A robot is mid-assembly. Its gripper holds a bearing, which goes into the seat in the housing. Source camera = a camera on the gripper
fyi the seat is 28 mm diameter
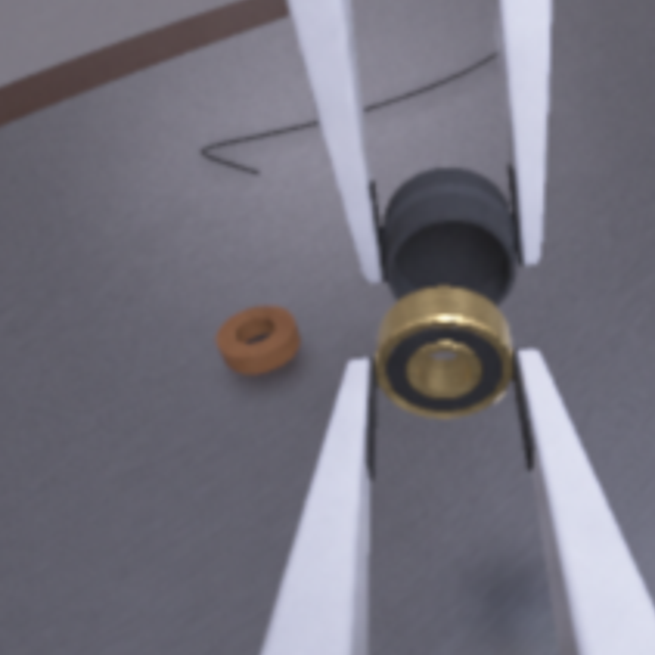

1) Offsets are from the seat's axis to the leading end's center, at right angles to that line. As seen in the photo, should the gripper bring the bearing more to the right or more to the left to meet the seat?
It should bring it more to the right.

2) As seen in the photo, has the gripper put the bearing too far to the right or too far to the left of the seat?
It has put it too far to the left.

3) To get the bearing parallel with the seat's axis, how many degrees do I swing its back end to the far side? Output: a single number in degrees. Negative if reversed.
0

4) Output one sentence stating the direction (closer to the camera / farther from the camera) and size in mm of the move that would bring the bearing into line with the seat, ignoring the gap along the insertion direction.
Move it 2 mm closer to the camera.

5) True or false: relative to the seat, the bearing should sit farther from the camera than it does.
False
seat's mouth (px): (451, 272)
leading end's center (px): (443, 340)
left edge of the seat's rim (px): (392, 276)
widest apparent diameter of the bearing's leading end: 131 px
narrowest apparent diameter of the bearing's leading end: 99 px
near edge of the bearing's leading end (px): (439, 287)
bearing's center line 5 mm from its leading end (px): (444, 356)
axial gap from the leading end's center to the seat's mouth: 23 mm
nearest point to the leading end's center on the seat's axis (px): (457, 333)
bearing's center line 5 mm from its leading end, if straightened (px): (444, 356)
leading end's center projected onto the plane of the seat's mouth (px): (440, 278)
